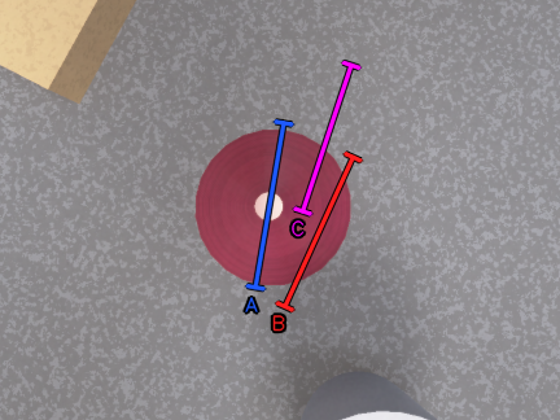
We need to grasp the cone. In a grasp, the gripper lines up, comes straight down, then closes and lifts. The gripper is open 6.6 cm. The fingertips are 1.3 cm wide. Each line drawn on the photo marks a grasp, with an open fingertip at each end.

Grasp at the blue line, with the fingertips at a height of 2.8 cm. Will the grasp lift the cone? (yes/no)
no
